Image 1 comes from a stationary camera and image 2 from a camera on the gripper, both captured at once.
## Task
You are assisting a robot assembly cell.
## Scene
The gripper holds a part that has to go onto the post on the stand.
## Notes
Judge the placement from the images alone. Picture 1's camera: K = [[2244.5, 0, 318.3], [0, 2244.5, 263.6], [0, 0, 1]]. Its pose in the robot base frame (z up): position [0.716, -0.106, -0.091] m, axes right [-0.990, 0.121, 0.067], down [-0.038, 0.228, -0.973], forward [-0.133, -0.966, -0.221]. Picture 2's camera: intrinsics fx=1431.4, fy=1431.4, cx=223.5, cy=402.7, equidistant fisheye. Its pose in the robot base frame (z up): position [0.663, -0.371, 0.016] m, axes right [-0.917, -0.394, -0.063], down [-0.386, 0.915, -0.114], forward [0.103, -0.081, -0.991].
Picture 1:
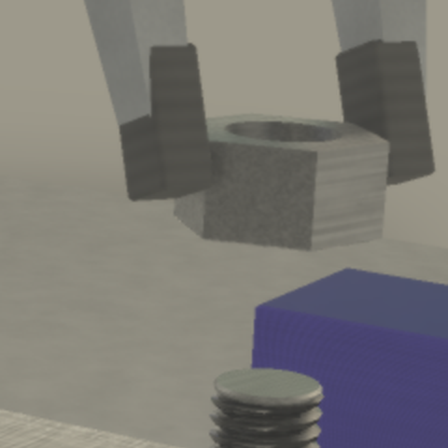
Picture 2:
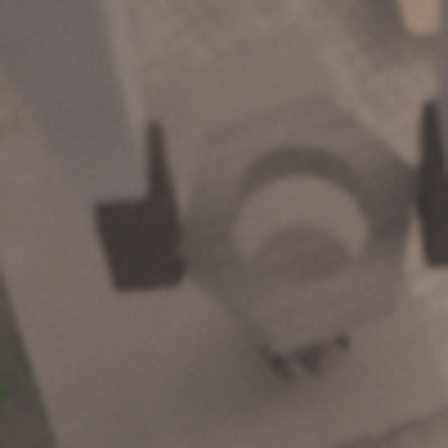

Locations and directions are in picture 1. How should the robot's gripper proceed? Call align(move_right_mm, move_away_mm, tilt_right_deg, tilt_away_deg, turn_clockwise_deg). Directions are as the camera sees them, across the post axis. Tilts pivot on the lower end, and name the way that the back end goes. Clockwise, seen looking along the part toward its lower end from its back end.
align(0.1, 0.0, 0, 0, 0)
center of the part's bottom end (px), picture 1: (277, 228)
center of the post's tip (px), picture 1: (268, 382)
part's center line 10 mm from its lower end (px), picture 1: (281, 157)
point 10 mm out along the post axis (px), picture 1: (272, 313)
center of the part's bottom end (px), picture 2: (300, 240)
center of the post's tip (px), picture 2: (303, 277)
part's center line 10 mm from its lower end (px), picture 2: (300, 220)
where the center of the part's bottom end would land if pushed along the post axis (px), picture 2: (302, 276)
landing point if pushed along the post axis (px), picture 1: (267, 382)
